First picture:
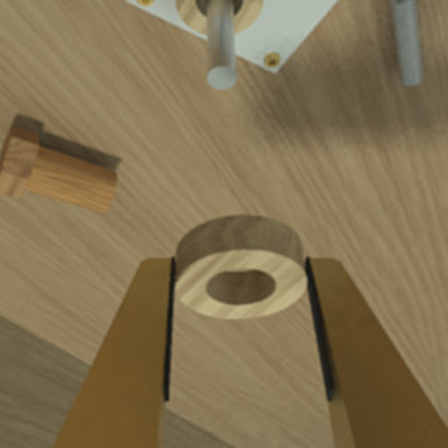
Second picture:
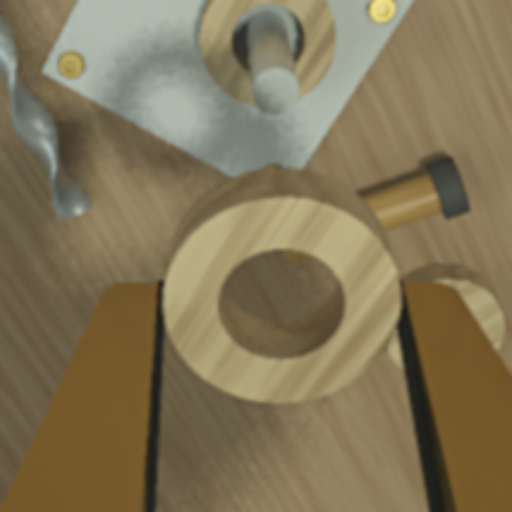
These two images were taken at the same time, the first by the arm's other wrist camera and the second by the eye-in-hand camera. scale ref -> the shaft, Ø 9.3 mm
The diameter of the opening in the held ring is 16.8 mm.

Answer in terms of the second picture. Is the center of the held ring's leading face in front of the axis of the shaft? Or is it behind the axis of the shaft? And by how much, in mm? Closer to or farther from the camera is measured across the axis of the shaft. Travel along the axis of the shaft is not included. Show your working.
The second picture: leading end at [279, 270], shaft at [275, 91]
The first picture: leading end at [238, 253], shaft at [222, 78]
Let g be the gap along the axis, d the offset away from the second picture's camera, and s the offset to the right in the second picture
s ≈ -3.1 mm
In the second picture it looks 24.2 mm out along the axis: 0.29 g + 0.96 d + 0.02 s = 24.2
In the first picture it looks 41.3 mm out along the axis: 0.66 g - 0.75 d + 0.07 s = 41.3
Solving: g = 68.2 mm, d = 4.7 mm
So: Behind, 4.7 mm
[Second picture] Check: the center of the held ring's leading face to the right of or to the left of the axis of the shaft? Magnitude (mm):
Left, 3.1 mm
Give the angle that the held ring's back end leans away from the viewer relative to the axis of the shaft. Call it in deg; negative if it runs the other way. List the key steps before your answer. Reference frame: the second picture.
If it were straight, the held ring would be seen about 26° from end-on
It's seen about 28° from end-on
Its back end leans 28 - 26 = 2° away from the viewer, so its leading end points toward the viewer
So: 2
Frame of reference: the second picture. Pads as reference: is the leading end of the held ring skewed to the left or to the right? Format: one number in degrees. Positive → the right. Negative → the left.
1
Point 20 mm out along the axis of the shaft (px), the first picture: [223, 124]
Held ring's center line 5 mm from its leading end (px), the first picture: [239, 270]
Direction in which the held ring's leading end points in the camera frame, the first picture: [-0.02, -0.83, 0.56]
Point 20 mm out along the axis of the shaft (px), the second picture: [280, 124]
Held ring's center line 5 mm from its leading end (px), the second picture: [280, 287]
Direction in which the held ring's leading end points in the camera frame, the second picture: [0.02, -0.49, 0.87]
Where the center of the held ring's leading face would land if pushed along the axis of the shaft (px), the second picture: [263, 116]
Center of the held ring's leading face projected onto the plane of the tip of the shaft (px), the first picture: [230, 65]
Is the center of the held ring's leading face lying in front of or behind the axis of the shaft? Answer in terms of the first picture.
In front
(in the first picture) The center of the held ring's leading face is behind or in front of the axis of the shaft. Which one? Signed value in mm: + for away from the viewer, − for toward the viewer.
-4.9
